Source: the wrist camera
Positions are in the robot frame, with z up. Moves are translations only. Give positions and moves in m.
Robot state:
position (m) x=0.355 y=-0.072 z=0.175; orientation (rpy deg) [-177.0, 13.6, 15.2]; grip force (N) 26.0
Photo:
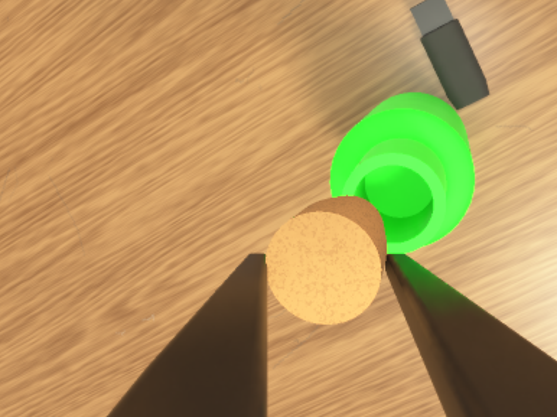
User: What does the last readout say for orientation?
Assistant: [-177.0, 13.6, 15.2]
